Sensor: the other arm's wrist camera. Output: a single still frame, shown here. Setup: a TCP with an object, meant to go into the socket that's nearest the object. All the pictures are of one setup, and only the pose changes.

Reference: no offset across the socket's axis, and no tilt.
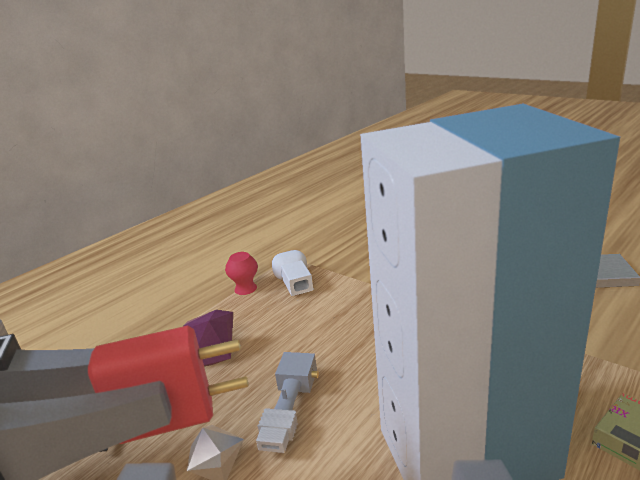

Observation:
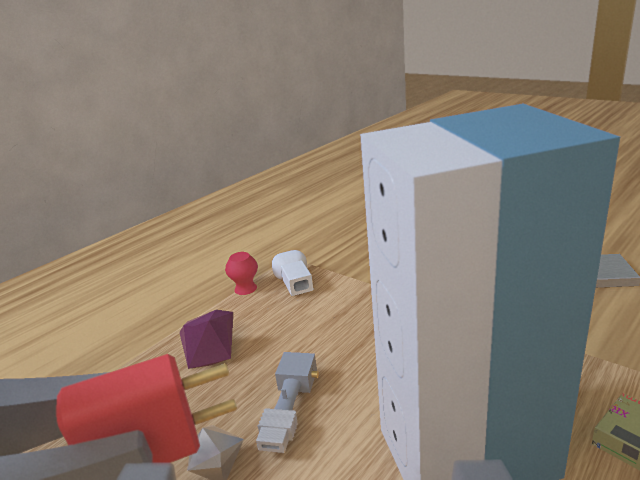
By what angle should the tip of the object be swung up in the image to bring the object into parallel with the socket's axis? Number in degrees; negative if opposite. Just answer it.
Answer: -6

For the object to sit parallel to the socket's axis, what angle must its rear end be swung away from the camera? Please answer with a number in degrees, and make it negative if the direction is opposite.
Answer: 7

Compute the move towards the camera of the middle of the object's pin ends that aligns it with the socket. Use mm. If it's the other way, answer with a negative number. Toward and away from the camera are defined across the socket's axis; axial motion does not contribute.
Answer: -16.5

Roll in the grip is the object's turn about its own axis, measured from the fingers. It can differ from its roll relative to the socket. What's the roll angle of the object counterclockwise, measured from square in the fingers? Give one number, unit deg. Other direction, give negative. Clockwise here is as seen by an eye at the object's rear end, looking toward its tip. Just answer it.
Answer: 0

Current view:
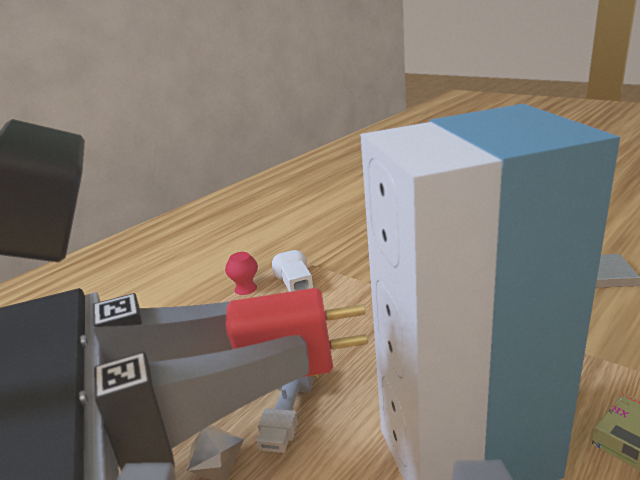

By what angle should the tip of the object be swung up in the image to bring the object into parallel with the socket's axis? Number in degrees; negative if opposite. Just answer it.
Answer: 4

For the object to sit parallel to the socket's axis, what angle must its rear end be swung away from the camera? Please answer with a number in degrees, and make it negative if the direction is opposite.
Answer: -8

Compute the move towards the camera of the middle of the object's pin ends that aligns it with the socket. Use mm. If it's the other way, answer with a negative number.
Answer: -3.2

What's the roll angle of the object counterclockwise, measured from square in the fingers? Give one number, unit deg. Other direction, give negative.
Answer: -13

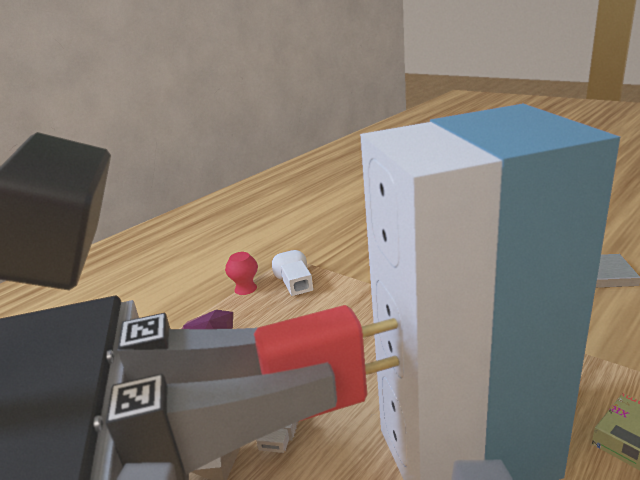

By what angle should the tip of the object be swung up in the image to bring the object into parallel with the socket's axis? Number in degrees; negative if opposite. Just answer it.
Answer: -2

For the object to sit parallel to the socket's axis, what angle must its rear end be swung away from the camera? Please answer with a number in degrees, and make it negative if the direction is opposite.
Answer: 2

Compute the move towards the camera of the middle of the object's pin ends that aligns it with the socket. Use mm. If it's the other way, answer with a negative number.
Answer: -10.8

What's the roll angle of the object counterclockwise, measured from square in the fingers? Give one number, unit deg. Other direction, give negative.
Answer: 0

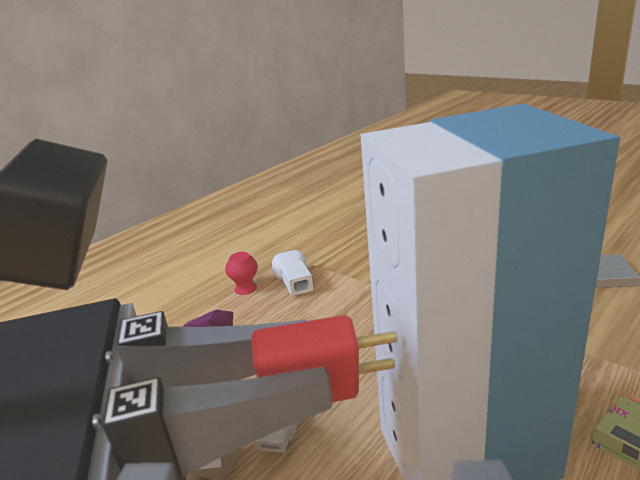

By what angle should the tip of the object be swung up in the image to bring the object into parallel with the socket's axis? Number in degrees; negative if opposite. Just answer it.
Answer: 4

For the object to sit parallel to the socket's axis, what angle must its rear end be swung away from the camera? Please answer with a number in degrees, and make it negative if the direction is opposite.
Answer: -4

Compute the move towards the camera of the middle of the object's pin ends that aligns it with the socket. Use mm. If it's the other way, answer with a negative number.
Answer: -10.9

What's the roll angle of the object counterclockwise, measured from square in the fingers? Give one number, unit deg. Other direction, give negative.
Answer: -18

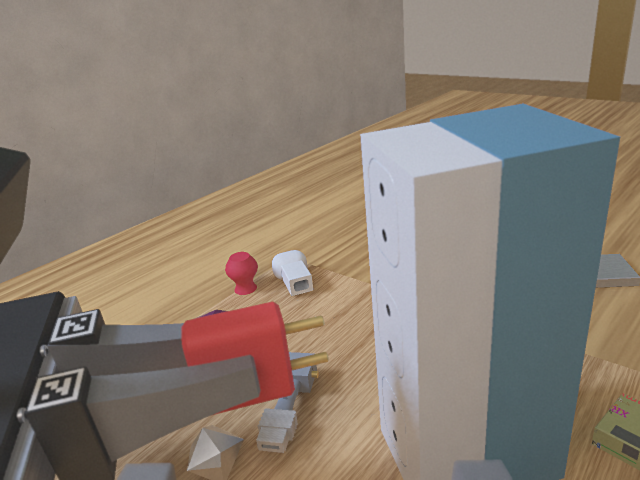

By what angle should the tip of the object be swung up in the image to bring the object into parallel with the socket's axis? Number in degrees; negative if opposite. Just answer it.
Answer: 0

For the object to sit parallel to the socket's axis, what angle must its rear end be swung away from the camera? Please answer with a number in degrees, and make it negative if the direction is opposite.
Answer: 0

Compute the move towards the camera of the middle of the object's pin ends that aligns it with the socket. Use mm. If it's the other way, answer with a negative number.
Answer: -1.7

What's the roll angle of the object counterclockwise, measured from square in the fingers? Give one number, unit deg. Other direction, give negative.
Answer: 0
